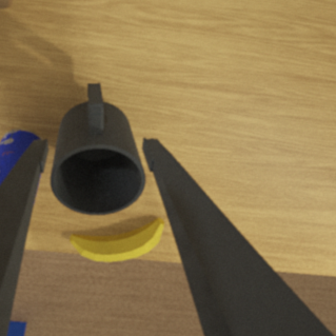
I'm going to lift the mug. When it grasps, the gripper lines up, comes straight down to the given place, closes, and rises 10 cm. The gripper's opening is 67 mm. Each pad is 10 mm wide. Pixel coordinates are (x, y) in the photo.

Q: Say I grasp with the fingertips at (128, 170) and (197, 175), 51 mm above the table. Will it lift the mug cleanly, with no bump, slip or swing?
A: Yes.
